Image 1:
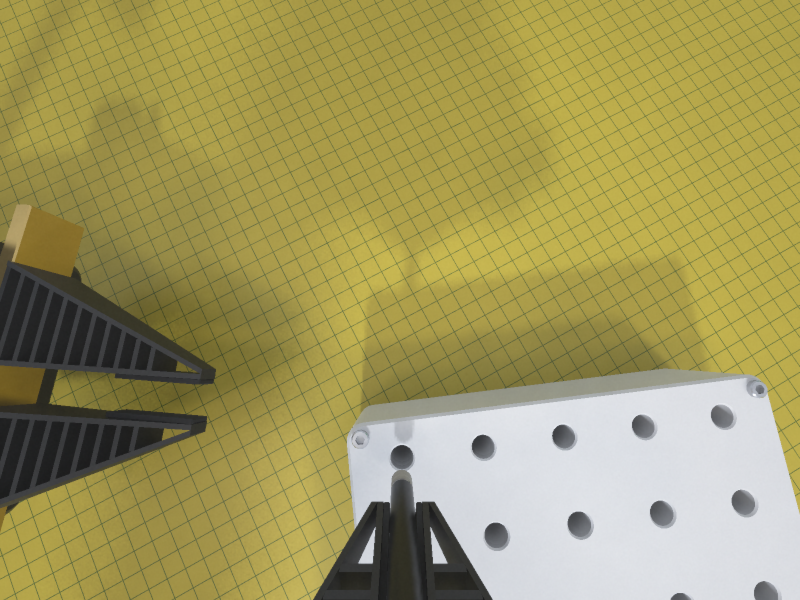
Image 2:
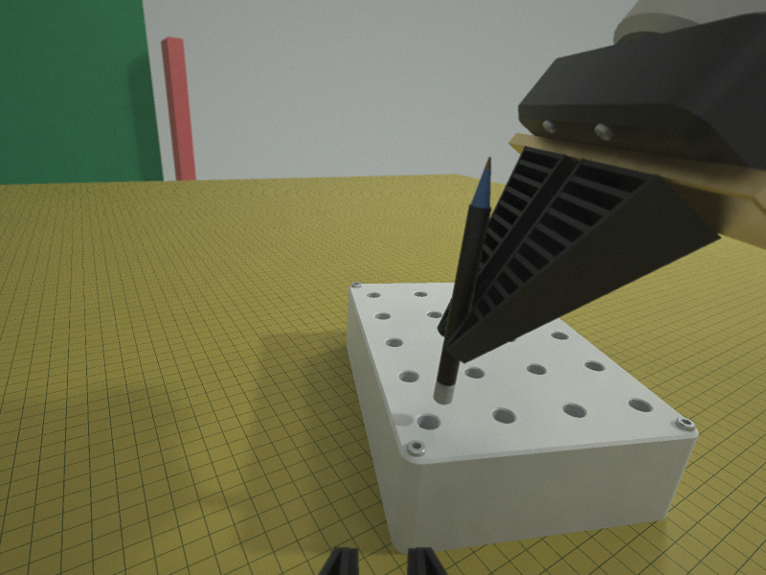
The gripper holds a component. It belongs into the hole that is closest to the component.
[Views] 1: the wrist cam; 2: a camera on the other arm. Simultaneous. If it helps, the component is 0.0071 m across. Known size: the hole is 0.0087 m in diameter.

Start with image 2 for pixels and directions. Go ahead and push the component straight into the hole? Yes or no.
No. Tilt the component's back end 3° to the left, pivoting on its leading end. Shift the component 4 mm to the left and 1 mm toward the viewer. Then push it straight in.
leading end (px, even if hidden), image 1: (401, 479)
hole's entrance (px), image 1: (401, 457)
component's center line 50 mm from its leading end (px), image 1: (404, 584)
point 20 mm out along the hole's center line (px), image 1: (402, 476)
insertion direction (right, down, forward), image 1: [0.00, 0.15, 0.99]
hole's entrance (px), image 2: (427, 421)
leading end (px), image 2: (442, 400)
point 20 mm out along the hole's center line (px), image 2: (433, 375)
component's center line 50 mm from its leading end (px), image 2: (467, 274)
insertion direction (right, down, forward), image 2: [-0.06, 0.93, 0.37]
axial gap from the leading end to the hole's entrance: 9 mm
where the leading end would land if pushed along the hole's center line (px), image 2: (439, 421)
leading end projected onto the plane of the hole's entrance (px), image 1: (401, 470)
